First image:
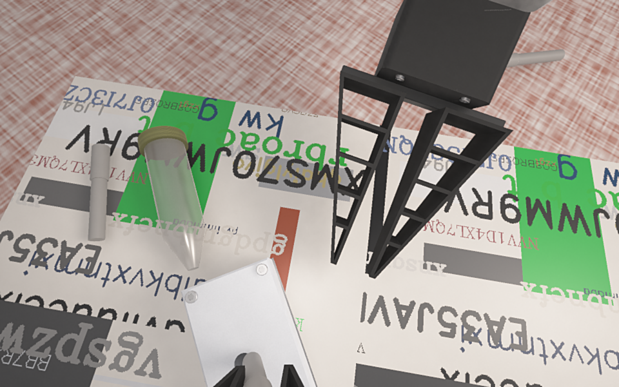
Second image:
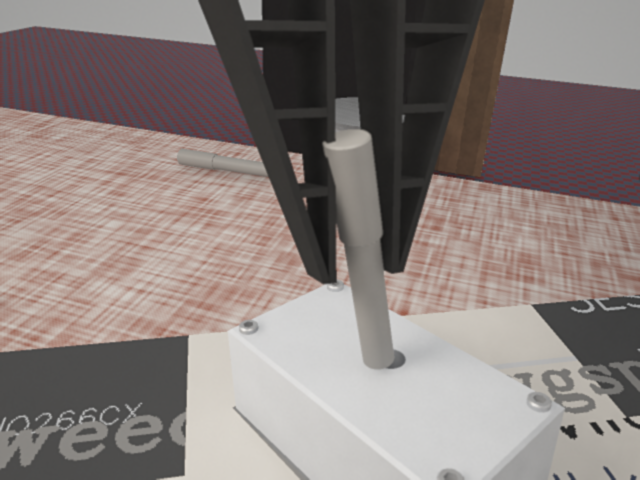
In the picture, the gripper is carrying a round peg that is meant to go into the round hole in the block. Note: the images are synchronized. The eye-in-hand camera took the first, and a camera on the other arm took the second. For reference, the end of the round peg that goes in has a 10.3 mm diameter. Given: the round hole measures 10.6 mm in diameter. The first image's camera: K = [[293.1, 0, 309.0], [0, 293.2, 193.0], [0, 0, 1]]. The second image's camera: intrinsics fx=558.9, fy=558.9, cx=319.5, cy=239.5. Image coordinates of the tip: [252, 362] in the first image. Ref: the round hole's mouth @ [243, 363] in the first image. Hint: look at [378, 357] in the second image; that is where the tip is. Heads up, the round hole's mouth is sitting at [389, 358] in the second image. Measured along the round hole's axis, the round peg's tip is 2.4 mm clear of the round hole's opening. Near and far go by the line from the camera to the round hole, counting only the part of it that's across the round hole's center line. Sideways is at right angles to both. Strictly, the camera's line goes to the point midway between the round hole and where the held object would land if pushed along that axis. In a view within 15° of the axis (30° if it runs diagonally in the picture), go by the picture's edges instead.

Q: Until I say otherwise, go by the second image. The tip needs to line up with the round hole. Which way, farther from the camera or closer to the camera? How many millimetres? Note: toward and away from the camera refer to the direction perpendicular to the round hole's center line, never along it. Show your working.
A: The second image: tip at [378, 357], round hole at [389, 358]
The first image: tip at [252, 362], round hole at [243, 363]
Let g be the gap along the axis, d the offset away from the second image's camera, and s the offset to the right in the second image
s ≈ -3.7 mm
In the second image it looks -0.1 mm out along the axis: 0.78 g + 0.62 d + 0.01 s = -0.1
In the first image it looks -2.3 mm out along the axis: 0.29 g + 0.96 d = -2.3
Solving: g = 2.4 mm, d = -3.1 mm
=> farther, 3.1 mm
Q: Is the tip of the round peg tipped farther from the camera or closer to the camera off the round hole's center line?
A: farther
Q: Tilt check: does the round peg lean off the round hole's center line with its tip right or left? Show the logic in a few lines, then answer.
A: Tip at [378, 357]
50 mm back along its center line: [359, 226]
If it were straight, that would be at [384, 217]
The difference has a component of 23.8 px left
At about 3.57 px/mm, that's 23.8 / 3.57 = 6.7 mm
Its tail end leans asin(6.7 / 50) = 8° that way, so its tip points right
=> right
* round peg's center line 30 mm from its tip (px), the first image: [254, 379]
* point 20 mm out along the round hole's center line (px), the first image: [237, 375]
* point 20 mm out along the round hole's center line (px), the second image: [392, 307]
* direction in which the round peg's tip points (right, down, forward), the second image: [0.16, 0.84, 0.52]
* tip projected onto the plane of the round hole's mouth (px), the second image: [378, 363]
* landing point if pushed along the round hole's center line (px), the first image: [252, 360]
